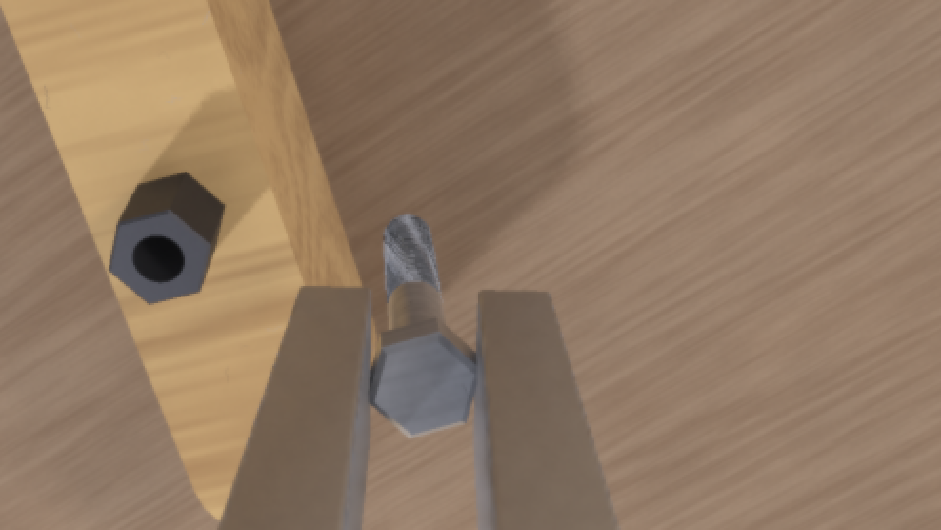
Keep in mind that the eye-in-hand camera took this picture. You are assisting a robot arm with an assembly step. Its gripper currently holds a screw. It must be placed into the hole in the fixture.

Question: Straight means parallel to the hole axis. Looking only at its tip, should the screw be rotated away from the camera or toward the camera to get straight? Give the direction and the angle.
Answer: Toward the camera, 8°
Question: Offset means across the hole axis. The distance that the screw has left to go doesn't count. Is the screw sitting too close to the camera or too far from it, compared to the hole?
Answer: Too close
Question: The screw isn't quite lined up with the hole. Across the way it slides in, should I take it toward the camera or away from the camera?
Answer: away
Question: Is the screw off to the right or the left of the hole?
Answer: It's off to the right.
